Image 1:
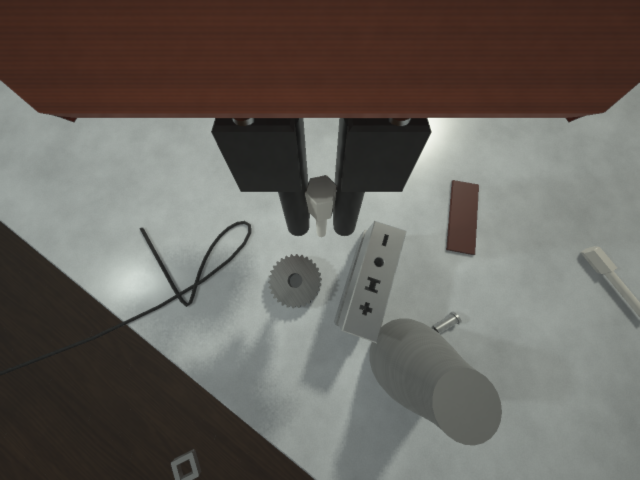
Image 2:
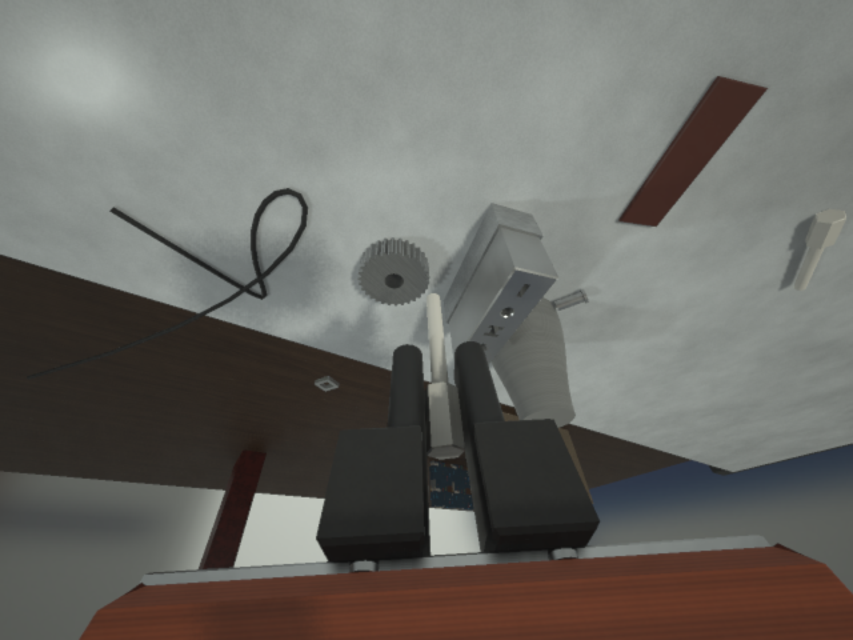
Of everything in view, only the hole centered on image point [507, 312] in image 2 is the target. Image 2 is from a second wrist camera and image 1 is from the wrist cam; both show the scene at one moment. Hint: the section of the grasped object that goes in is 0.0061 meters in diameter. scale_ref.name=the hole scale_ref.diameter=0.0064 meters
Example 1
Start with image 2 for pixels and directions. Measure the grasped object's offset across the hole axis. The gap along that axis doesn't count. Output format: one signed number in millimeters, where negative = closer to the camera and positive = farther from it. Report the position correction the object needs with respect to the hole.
26.3
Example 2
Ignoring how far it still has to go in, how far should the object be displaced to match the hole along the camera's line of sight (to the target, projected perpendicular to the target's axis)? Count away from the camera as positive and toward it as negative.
+26.3 mm
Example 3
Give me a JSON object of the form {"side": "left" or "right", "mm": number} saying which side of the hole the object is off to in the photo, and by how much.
{"side": "left", "mm": 33.1}
